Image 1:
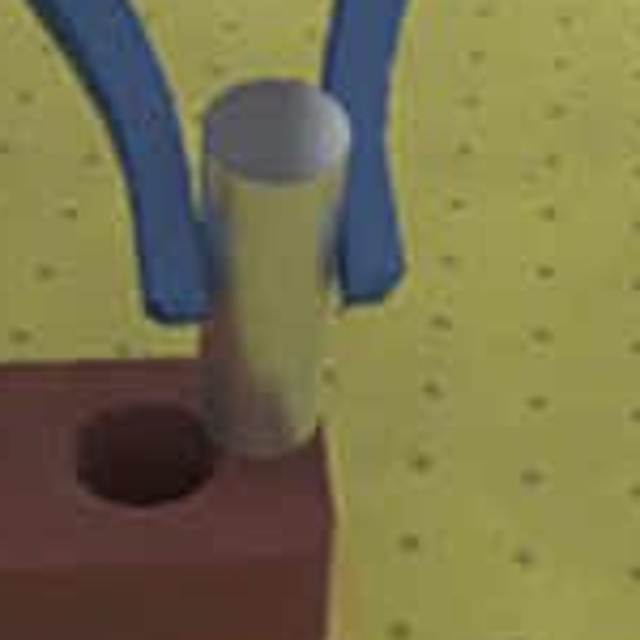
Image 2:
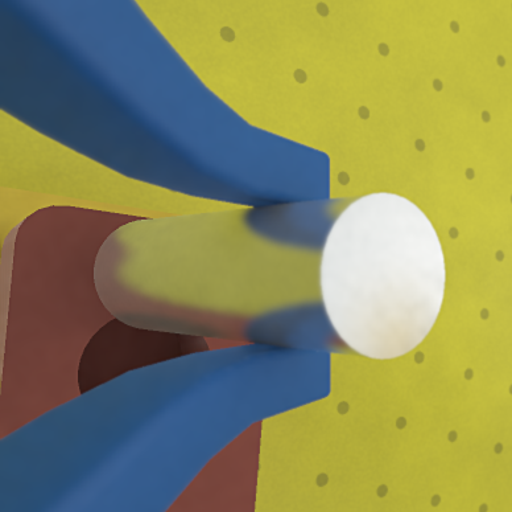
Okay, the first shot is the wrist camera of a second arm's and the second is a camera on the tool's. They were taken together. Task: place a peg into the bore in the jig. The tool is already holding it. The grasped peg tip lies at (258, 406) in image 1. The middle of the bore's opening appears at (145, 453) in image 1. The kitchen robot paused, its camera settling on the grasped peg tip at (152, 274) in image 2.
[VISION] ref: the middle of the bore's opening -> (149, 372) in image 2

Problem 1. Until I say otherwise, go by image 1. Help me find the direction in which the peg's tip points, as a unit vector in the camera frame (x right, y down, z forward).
[-0.08, 0.61, 0.79]
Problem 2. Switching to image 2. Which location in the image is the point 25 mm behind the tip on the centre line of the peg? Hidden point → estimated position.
(242, 275)
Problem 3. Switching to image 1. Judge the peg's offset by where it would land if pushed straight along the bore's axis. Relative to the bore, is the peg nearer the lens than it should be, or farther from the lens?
Farther
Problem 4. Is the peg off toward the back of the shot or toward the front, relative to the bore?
Toward the back
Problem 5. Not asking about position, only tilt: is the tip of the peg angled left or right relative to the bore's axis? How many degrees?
0 degrees
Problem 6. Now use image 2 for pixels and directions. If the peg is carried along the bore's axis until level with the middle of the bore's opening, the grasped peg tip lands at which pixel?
(143, 275)
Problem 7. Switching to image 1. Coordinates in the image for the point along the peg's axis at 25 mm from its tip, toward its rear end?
(265, 286)
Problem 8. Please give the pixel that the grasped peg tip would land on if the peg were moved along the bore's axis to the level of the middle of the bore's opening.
(257, 438)
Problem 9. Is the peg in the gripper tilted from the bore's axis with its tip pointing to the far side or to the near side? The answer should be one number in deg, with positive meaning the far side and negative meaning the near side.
11
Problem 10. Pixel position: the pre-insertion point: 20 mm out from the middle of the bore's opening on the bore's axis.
(142, 340)
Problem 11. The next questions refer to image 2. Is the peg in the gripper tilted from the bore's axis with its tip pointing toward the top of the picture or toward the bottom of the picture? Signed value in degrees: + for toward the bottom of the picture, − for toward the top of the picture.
-1
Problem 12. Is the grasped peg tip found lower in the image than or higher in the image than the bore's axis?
Higher
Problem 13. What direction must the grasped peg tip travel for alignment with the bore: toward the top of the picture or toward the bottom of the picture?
Down
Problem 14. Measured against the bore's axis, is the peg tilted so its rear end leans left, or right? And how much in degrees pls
Right, 11 degrees
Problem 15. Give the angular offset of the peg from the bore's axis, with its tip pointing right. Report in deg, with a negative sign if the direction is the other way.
-11
